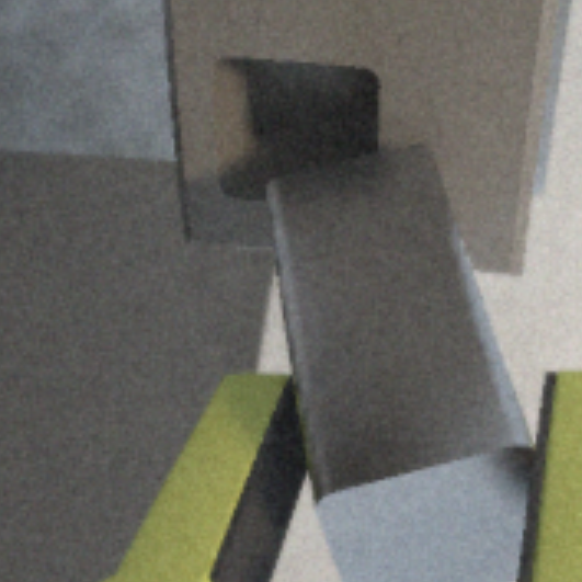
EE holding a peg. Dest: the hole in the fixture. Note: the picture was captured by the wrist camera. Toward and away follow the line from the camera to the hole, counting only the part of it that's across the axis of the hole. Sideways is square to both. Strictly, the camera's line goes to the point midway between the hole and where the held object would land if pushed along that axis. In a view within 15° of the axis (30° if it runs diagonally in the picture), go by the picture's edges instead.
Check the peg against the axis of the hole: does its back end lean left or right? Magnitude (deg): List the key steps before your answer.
Tip at [361, 227]
50 mm back along its center line: [436, 522]
If it were straight, that would be at [279, 528]
The difference has a component of 146.9 px right
At about 9.85 px/mm, that's 146.9 / 9.85 = 14.9 mm
Its back end leans asin(14.9 / 50) = 17° that way, so its tip points left
So: Right, 17 degrees

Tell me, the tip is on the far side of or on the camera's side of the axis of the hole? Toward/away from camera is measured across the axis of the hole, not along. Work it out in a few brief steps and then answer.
Tip at [361, 227], hole at [295, 135]
Gap along the axis ≈ 5.3 mm
Pushed straight in, it lands at [368, 203]
Its miss has a component of 39.9 px away from the camera
Scale that way ≈ 6.17 px/mm
Offset = 39.9 / 6.17 = 6.5 mm
So: Far side

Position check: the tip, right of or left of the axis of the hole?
Right

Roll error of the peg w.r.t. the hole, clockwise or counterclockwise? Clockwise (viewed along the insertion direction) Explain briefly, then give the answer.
Across its tip, its midline runs from [280, 247] to [442, 207]
Matched to the hole, that would run from [278, 235] to [442, 219]
So it's rolled about 10° counterclockwise
So: Counterclockwise

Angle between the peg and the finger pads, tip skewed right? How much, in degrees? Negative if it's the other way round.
-19

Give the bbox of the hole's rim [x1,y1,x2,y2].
[210, 55, 381, 212]

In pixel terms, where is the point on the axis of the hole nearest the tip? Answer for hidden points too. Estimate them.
[285, 158]
